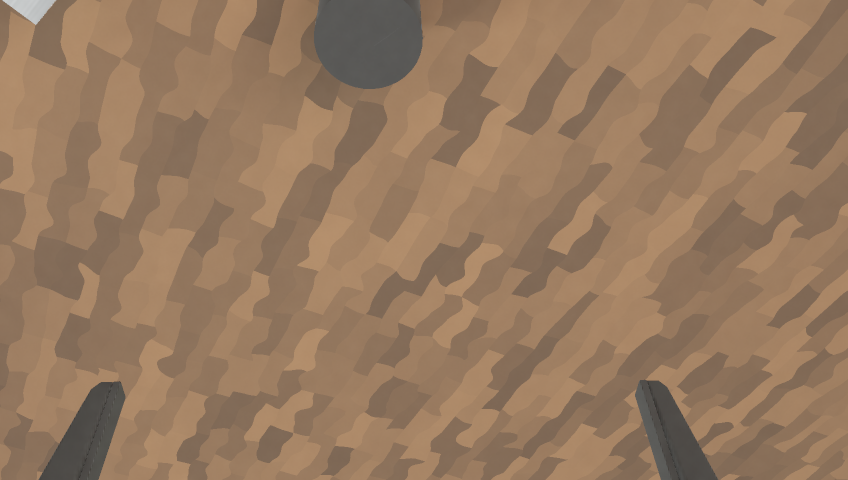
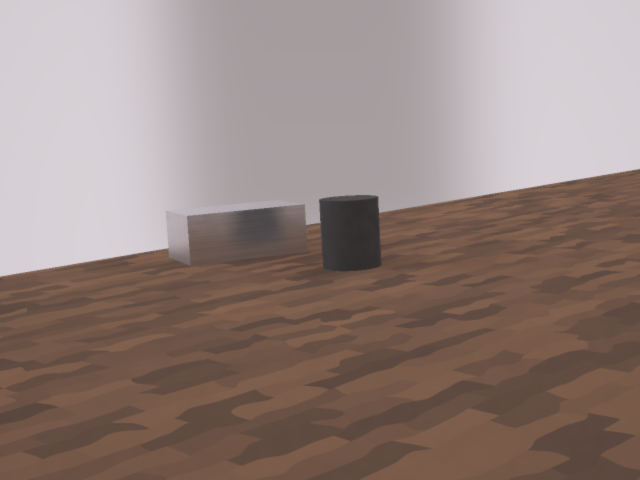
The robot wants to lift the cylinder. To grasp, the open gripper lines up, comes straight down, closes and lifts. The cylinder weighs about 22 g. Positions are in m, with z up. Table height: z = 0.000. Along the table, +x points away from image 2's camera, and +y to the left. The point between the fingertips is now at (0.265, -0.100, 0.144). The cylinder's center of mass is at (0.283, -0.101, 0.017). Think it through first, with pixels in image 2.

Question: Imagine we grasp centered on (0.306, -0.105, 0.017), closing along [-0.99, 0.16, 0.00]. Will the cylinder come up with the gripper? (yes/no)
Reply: Open fingertips: (344, 238) and (365, 216)
Their height above the table: 0.017 m
Way in: clear.
The fingers overlap it by 0.017 m from their tips.
Width at the pads: 0.029 m
Once gripped, the pads press on it head-on.
Weight: about 22 g
Center of mass: (350, 232), 0.000 m horizontally from the middle of where it's gripped
The pads can hold that.
Answer: yes
